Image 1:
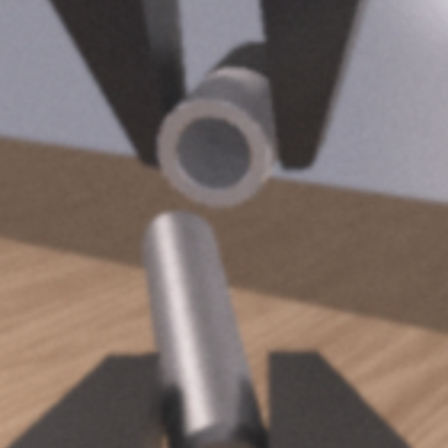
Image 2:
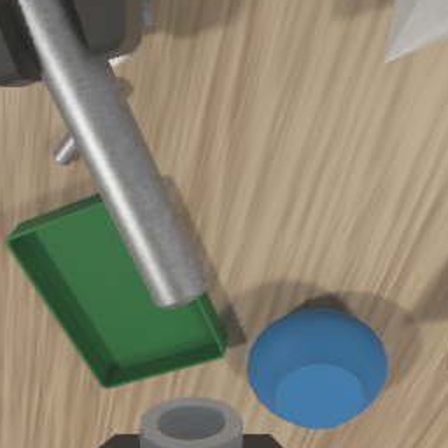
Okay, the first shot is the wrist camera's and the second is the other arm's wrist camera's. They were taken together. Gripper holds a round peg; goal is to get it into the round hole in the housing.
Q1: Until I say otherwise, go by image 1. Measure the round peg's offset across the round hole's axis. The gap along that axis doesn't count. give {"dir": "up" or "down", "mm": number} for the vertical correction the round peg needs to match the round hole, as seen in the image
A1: {"dir": "up", "mm": 5}
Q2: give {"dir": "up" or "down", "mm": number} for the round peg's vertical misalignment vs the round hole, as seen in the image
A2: {"dir": "down", "mm": 5}
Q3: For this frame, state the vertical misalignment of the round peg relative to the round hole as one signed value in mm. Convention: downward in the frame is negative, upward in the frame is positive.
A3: -5 mm
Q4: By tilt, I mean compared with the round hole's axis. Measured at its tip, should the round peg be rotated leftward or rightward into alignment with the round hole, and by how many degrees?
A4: Rightward, 23°
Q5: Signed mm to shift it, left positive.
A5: 2 mm
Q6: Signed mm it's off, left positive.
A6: -2 mm
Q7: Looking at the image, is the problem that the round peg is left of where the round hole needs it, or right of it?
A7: It's right of it.
